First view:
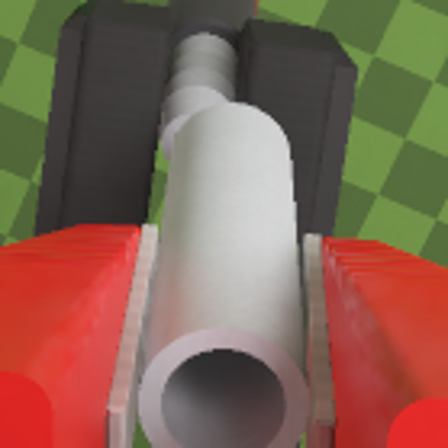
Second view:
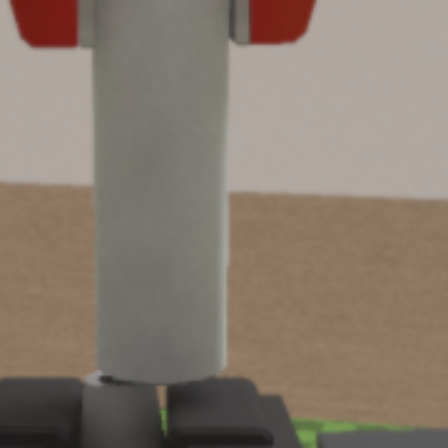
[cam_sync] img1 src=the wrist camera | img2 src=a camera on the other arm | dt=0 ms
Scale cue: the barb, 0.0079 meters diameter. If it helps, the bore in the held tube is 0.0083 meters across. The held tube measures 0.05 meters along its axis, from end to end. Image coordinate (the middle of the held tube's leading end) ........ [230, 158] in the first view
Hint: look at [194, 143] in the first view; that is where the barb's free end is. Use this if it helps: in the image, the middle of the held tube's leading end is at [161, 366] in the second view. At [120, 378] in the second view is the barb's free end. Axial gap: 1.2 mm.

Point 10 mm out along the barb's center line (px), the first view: [189, 178]
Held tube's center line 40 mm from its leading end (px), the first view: [225, 341]
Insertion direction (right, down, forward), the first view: [0.05, -0.28, 0.96]
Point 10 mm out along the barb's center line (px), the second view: [117, 267]
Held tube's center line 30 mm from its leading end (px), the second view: [160, 16]
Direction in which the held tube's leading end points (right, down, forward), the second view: [-0.01, 0.96, 0.29]
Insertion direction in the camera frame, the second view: [0.01, 0.96, 0.28]
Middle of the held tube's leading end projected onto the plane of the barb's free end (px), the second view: [161, 379]
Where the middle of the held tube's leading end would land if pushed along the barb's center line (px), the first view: [230, 154]
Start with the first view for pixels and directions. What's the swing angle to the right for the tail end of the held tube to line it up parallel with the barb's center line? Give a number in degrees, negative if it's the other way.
-0.7
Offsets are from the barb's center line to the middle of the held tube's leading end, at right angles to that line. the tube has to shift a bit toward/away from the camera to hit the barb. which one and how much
toward, 0.7 mm
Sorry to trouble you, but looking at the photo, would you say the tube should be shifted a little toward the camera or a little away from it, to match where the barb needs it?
toward
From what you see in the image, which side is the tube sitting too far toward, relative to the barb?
The right
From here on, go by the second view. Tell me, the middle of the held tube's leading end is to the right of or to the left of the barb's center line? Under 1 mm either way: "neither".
Right
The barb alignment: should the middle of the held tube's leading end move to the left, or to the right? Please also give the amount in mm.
Left, 3.6 mm
